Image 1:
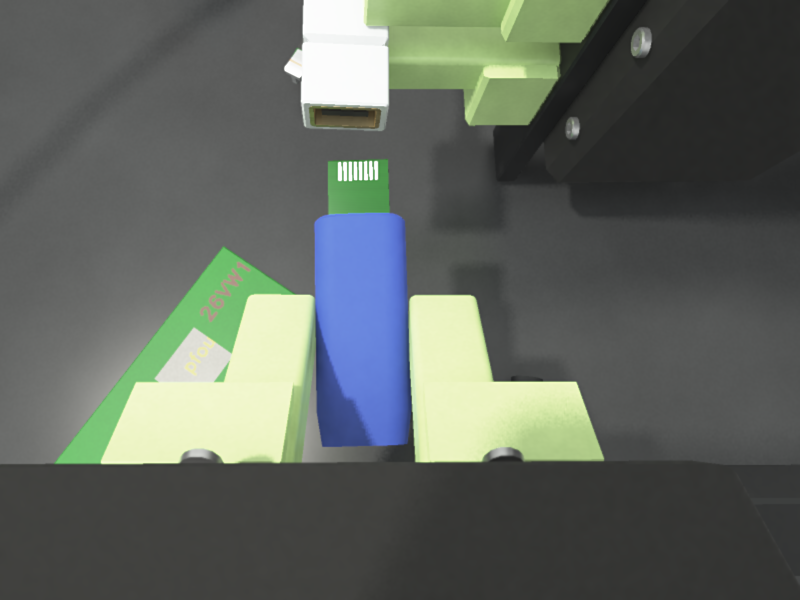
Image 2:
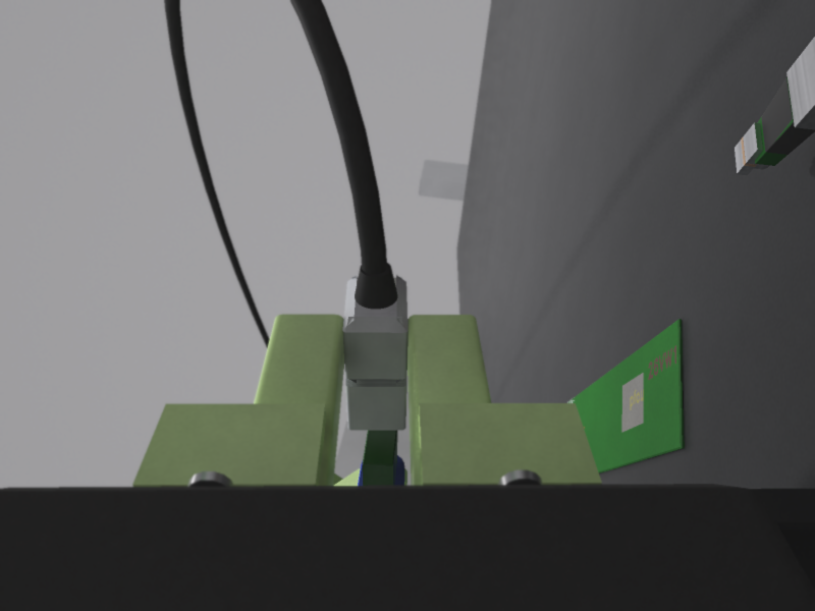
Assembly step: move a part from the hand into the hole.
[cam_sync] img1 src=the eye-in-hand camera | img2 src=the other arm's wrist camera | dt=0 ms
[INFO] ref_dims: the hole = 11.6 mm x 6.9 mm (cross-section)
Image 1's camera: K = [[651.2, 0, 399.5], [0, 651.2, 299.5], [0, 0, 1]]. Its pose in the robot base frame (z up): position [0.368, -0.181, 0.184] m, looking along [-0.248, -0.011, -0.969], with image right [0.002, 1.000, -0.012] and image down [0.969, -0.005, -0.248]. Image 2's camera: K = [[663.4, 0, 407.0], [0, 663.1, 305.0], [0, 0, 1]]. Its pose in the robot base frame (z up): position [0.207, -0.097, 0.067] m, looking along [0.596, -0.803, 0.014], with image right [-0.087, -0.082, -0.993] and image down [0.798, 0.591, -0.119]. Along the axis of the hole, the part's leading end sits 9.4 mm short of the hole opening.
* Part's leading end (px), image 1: (358, 165)
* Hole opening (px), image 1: (345, 117)
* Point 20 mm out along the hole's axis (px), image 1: (343, 218)
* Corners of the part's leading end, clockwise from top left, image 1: (327, 160), (387, 158), (388, 171), (331, 172)
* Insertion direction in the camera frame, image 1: [0.00, -0.98, 0.18]
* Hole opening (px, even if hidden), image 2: (377, 402)
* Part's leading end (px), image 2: (380, 443)
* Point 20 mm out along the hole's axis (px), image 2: (378, 467)
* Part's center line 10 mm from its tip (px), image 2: (380, 476)
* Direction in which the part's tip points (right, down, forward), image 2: [0.01, -0.82, -0.57]
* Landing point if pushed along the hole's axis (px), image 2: (380, 411)
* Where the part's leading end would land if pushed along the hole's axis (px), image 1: (359, 119)
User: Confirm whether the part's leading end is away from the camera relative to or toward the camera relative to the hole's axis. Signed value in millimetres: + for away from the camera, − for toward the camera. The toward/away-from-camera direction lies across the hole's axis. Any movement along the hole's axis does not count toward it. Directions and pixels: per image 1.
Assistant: 1
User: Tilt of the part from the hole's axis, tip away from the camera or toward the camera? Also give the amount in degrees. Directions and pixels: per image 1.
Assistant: 0 deg
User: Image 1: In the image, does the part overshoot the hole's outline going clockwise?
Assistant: No.
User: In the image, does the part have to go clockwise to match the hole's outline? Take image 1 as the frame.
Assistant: Yes.
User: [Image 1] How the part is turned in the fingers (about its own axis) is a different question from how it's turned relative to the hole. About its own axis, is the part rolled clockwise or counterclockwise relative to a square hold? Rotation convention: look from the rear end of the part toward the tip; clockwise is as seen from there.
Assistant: Counterclockwise
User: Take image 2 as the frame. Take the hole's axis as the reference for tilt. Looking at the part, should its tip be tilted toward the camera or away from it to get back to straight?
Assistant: toward
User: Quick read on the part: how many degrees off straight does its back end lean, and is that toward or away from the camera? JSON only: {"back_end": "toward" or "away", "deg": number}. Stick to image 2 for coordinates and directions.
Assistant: {"back_end": "toward", "deg": 2}
